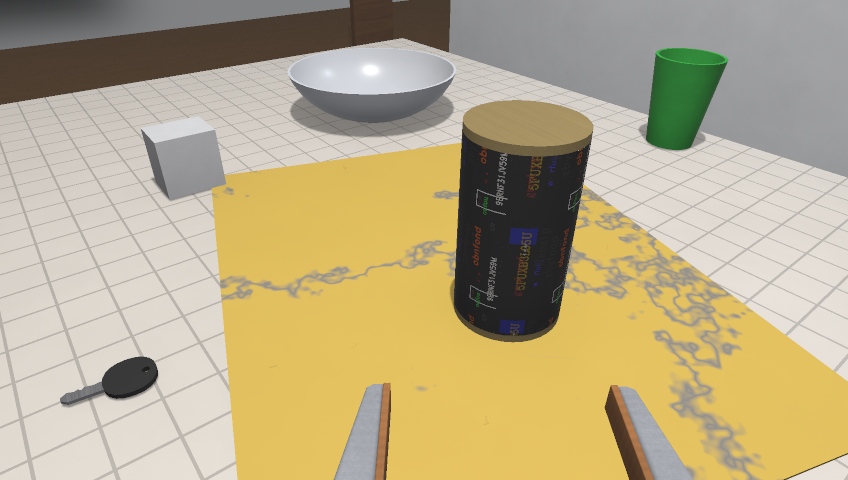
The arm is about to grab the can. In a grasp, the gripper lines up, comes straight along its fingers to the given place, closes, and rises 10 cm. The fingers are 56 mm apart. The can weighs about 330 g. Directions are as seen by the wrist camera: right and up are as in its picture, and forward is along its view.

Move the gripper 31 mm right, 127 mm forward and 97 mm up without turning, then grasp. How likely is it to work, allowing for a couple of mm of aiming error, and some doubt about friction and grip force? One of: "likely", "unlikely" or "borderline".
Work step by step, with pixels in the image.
Open fingertips: (469, 123) and (583, 124)
Their height above the table: 125 mm
Way in: a finger hits the can at (587, 136).
Answer: unlikely
